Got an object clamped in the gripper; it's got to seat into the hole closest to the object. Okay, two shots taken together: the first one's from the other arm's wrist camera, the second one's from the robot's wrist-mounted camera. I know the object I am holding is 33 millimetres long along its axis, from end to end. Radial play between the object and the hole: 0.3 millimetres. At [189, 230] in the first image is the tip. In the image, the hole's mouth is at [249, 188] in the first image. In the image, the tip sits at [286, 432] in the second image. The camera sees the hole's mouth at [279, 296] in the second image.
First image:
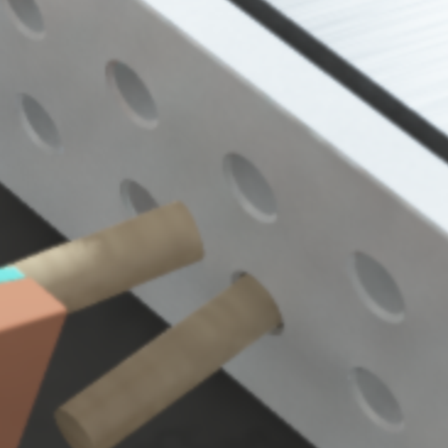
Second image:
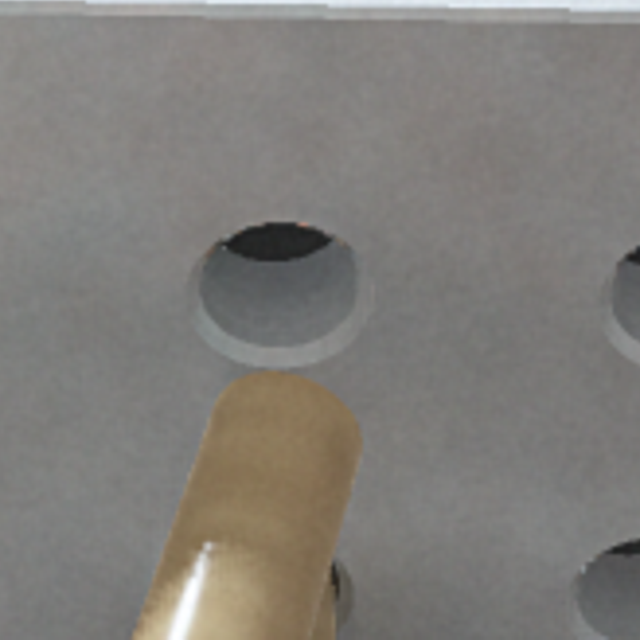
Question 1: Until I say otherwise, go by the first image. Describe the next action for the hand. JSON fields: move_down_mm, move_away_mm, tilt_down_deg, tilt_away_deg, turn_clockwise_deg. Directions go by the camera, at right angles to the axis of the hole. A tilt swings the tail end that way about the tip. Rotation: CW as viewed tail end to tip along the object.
{"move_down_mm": 0.0, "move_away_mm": 0.0, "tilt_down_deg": 13, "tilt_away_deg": -8, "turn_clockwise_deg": 0}
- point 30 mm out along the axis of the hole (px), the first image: [16, 350]
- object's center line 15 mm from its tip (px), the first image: [50, 285]
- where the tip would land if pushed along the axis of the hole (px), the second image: [279, 296]
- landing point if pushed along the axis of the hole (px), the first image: [250, 188]
